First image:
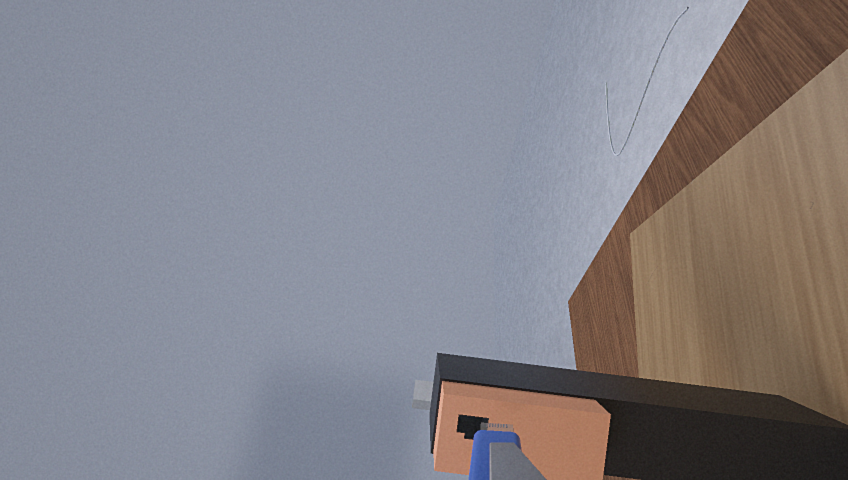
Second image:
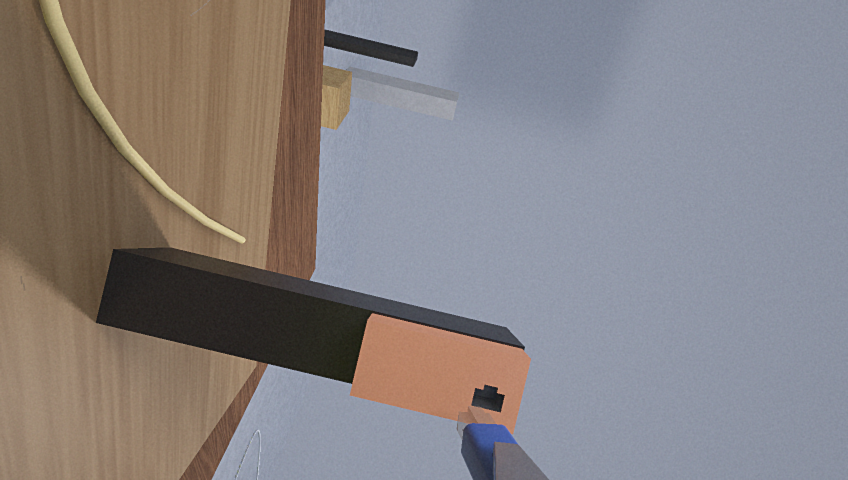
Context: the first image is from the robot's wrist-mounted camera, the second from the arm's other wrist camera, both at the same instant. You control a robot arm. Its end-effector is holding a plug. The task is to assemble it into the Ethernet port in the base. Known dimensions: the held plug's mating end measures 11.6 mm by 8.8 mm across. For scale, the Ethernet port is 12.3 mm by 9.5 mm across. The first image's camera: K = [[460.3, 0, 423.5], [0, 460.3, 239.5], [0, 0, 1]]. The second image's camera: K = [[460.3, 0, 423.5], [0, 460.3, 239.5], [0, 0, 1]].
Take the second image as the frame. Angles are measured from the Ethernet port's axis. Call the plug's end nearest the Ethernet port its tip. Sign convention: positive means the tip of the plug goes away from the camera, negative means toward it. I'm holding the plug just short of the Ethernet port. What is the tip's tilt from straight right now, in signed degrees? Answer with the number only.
-6
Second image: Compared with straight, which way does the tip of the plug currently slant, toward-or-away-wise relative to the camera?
Toward the camera
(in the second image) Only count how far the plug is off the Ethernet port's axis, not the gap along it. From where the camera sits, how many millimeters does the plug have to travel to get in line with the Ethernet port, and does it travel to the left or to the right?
8 mm, to the right
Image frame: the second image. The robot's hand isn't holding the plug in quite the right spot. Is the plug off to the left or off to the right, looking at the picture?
It's off to the left.
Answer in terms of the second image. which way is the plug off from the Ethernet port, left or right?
left
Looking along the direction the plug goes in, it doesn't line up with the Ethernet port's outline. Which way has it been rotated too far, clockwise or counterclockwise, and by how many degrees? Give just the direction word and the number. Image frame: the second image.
counterclockwise 7
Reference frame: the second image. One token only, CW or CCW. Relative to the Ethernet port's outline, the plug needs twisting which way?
CW
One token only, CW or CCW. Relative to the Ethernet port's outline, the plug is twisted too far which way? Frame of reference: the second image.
CCW
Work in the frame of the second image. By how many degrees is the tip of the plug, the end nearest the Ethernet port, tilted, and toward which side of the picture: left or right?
7° to the left
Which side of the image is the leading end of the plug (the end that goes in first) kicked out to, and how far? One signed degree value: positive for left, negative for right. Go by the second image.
7°
